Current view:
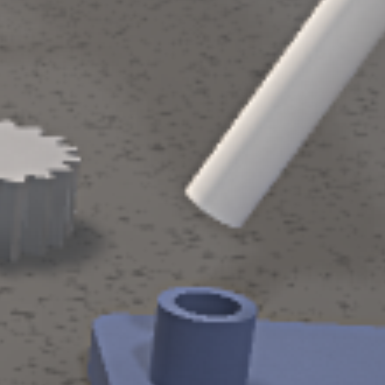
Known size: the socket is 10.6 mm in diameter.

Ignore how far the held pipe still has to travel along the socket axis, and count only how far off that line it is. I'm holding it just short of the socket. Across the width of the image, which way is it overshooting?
To the left.
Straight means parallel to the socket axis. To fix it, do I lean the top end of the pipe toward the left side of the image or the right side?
Left side
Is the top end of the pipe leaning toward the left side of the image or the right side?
Right side
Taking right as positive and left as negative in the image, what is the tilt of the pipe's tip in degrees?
-27°
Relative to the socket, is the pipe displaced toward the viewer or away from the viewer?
Away from the viewer
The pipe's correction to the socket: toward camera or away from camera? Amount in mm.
Toward camera, 3.3 mm.
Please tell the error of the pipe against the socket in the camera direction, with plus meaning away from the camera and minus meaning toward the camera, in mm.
+3.3 mm
